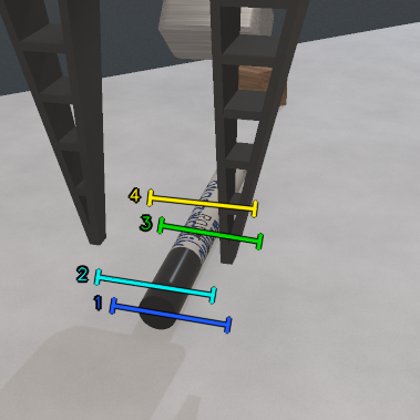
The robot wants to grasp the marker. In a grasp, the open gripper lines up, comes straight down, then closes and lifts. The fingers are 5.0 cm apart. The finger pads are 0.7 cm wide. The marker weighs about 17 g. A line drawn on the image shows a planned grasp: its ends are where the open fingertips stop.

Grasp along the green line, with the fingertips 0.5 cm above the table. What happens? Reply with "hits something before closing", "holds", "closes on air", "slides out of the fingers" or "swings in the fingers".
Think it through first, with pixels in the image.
Open fingertips: [160, 225] and [259, 241]
Way in: clear.
The fingers overlap it by 1.1 cm from their tips.
Width at the pads: 1.6 cm
Once gripped, the pads press on it head-on.
Weight: about 17 g
Center of mass: [200, 230], 0.3 cm horizontally from the middle of where it's gripped
The pads can hold that.
Answer: holds
